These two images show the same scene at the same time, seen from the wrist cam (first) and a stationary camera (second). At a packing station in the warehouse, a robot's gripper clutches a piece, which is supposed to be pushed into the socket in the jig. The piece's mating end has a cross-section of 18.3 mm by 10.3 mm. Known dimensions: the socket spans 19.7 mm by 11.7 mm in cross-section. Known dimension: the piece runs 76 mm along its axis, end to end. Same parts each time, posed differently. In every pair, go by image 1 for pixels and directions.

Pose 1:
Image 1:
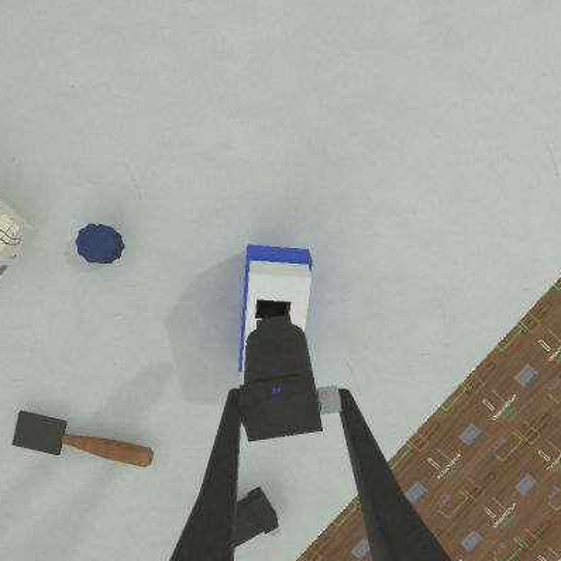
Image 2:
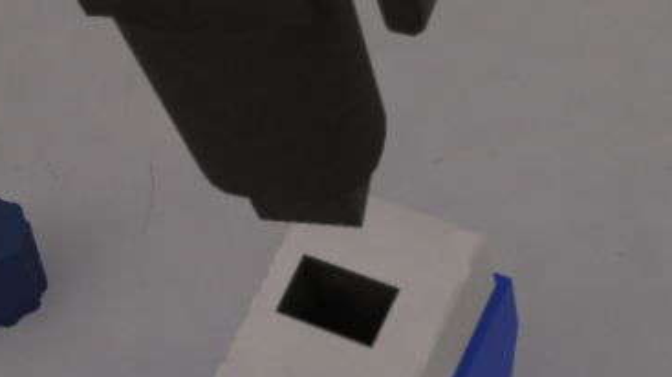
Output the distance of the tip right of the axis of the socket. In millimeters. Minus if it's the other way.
+0.6
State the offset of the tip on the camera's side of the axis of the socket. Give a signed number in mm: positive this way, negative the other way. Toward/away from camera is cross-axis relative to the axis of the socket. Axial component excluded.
+5.9
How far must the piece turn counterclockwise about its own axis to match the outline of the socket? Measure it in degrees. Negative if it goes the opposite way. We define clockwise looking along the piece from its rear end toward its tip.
-15.4
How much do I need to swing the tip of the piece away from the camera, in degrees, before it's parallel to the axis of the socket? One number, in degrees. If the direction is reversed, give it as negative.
0.0
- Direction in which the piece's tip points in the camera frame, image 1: [0.00, -0.44, 0.90]

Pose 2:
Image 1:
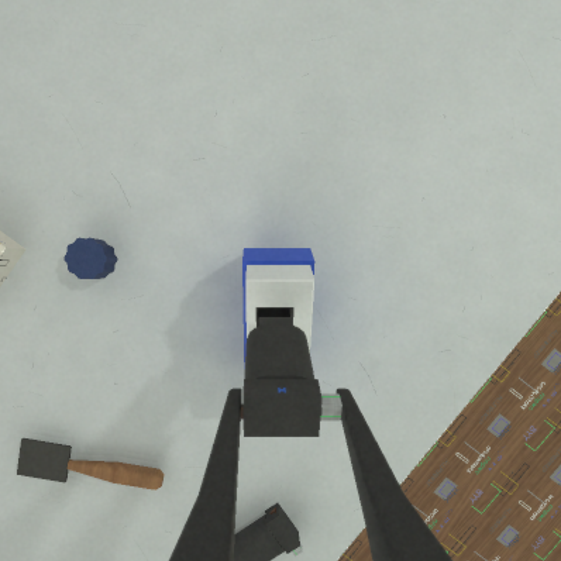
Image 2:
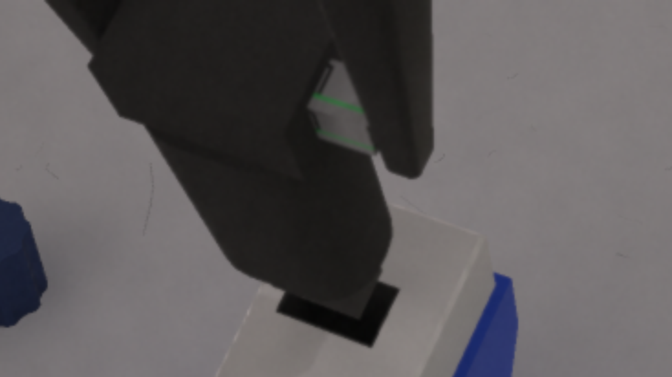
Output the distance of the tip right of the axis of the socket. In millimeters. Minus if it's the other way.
0.0
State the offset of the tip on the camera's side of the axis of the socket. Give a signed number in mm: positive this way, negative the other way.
0.0
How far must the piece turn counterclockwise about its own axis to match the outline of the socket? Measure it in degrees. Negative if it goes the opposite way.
0.0
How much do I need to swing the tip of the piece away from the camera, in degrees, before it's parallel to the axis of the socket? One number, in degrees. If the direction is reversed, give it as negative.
0.0
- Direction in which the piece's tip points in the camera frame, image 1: [0.00, -0.44, 0.90]

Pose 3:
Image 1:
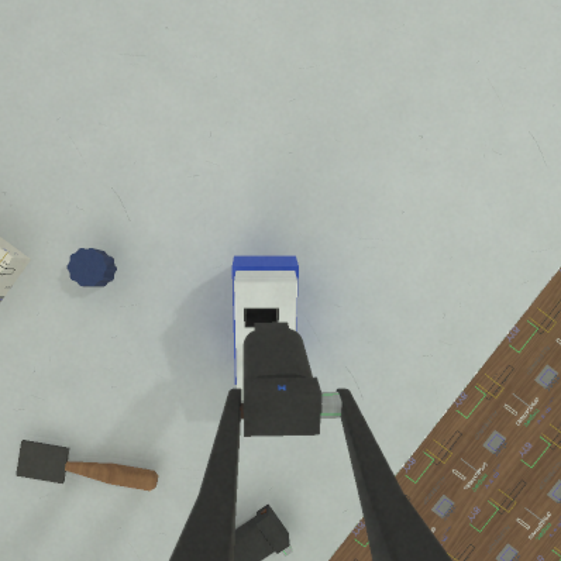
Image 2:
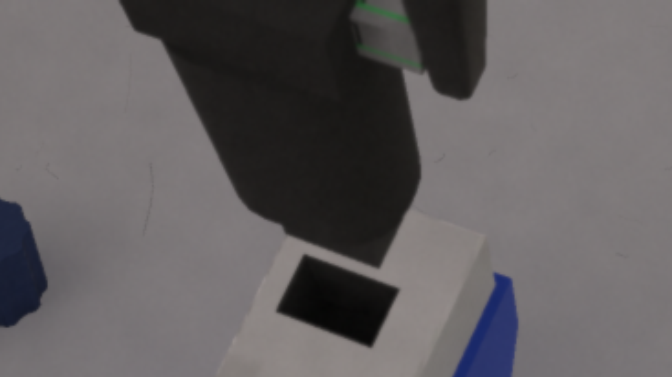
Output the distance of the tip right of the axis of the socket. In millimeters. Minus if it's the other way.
+5.3
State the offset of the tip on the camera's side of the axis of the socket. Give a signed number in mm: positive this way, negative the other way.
+4.1
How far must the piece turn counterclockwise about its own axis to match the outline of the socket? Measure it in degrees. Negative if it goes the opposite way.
0.0
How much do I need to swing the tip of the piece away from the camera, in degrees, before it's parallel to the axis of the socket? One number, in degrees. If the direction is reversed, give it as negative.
0.0
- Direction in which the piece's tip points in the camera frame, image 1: [-0.03, -0.39, 0.92]
